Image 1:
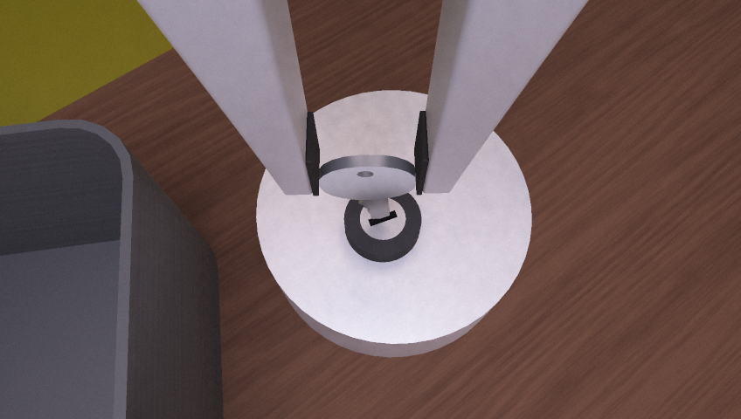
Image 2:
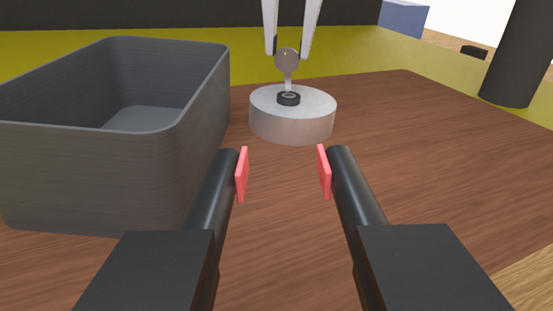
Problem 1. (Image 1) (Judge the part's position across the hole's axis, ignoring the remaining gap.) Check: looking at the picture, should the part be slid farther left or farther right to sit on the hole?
Farther right
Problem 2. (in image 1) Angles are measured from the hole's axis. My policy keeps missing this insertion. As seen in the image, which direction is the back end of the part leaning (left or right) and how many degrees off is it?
Left, 4 degrees
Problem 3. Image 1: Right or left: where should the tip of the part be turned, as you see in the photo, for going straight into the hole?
left
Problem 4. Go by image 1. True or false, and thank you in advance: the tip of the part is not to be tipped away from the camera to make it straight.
True
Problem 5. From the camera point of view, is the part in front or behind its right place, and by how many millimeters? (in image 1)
In front, 1 mm
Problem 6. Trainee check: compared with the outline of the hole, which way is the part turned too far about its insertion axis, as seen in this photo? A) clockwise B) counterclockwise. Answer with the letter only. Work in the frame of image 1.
A
